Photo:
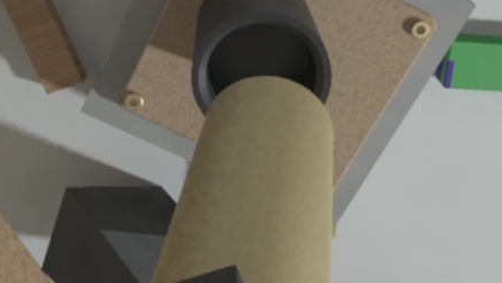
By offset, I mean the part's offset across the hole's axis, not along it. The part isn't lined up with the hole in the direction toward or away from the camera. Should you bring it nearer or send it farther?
Nearer
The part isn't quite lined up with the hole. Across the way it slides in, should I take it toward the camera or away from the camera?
toward
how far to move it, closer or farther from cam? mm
closer, 1.8 mm
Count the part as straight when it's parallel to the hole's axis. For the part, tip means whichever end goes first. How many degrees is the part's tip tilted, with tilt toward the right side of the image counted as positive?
9°
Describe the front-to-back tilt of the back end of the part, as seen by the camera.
Leaning away from the camera
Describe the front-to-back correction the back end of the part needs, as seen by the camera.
Leaning toward the camera
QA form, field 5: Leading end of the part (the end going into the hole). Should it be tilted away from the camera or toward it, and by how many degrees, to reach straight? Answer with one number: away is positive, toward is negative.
5°
